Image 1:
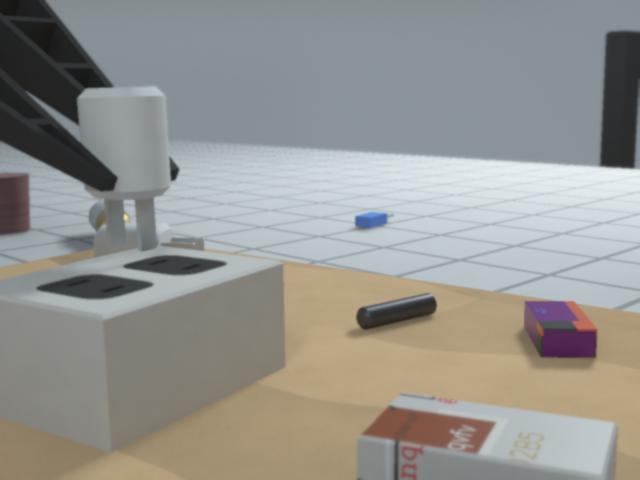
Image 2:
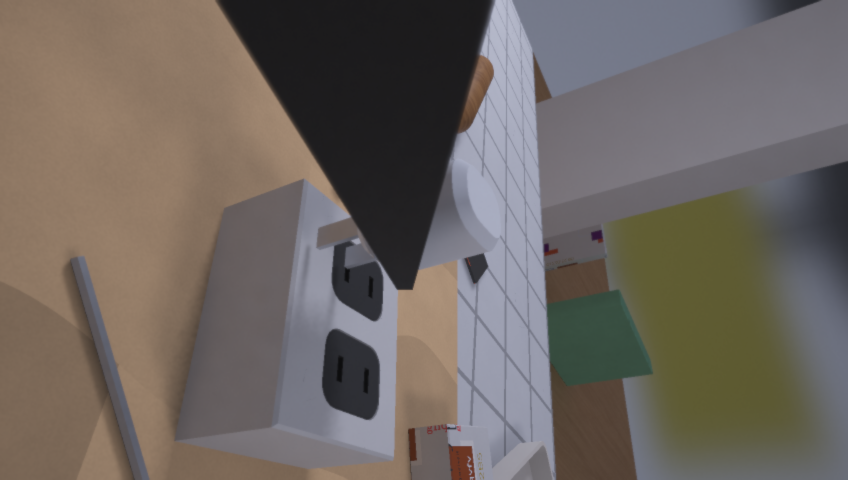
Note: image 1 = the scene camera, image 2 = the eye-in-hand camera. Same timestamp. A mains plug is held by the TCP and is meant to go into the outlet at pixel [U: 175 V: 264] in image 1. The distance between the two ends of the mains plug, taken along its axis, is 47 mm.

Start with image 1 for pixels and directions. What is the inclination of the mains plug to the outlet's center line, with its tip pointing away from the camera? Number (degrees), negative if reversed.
-0.6
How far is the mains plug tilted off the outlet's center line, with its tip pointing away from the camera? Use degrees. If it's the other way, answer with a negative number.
-0.6
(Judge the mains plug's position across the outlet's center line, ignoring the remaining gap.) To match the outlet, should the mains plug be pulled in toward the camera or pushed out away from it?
Pulled in
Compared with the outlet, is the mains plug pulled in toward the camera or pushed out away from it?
Pushed out
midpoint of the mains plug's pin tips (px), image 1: (132, 248)
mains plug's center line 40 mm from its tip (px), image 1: (122, 112)
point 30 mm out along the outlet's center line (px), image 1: (170, 159)
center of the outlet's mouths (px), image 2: (359, 279)
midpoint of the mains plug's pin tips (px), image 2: (332, 249)
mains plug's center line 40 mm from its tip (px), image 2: (459, 210)
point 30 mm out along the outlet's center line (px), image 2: (446, 256)
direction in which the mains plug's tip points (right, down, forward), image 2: [-0.87, 0.25, 0.43]
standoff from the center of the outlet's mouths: 3 mm
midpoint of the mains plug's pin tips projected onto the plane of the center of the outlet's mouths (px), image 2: (324, 251)
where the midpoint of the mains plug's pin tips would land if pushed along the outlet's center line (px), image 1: (132, 257)
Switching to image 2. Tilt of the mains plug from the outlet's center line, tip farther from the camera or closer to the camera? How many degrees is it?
farther, 1.0°
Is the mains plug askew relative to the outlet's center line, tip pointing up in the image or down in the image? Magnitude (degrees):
down, 0.4°
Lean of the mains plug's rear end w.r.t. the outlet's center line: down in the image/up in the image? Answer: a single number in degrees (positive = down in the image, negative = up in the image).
-0.4
